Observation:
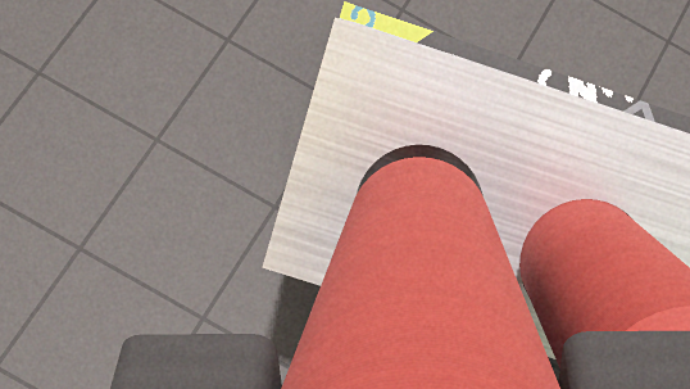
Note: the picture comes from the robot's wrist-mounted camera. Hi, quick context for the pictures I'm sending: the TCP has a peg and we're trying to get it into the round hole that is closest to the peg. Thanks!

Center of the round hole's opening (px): (419, 210)
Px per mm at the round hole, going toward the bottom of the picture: 6.6
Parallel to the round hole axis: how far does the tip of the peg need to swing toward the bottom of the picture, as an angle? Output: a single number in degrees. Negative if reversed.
0
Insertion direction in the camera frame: [0.00, -0.26, 0.97]
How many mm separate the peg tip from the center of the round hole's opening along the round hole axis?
Hard to tell when looking along the axis: probably 5 to 22 mm. A side view would help.
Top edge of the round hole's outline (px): (419, 144)
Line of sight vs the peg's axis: 10°
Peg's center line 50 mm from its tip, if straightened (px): (420, 318)
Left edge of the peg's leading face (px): (363, 226)
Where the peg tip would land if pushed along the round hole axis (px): (419, 210)
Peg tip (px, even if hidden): (419, 226)
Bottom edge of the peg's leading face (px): (419, 280)
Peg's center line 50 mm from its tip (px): (419, 320)
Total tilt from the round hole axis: 0°
